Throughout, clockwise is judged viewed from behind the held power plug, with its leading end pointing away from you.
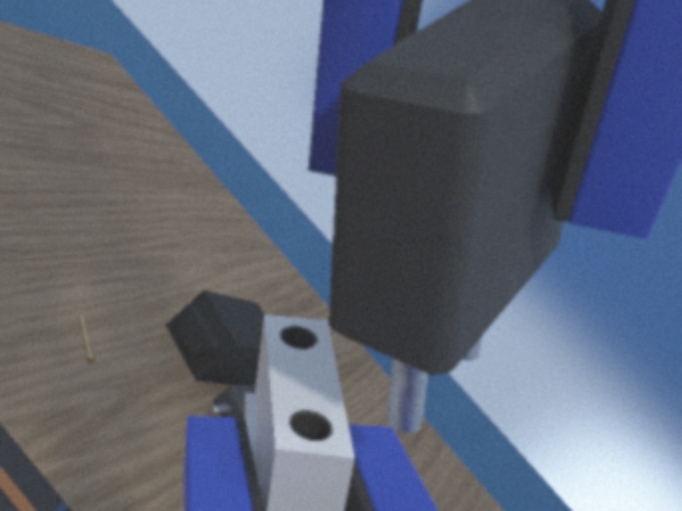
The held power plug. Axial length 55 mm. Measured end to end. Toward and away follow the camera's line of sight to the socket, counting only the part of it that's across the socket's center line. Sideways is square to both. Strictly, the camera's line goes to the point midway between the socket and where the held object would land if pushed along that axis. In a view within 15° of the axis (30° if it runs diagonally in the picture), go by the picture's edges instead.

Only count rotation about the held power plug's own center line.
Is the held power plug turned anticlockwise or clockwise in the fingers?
clockwise
